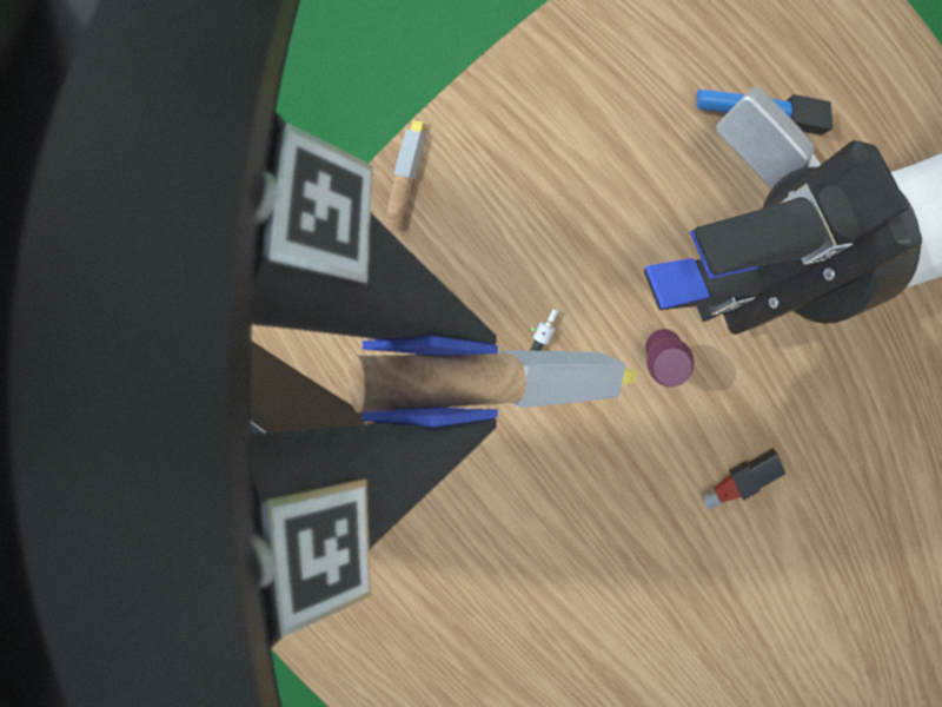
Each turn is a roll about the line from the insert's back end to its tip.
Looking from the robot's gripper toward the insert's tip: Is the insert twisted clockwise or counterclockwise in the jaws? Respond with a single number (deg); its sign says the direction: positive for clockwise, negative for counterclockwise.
19
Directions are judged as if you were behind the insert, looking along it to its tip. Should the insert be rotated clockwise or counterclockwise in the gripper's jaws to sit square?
counterclockwise
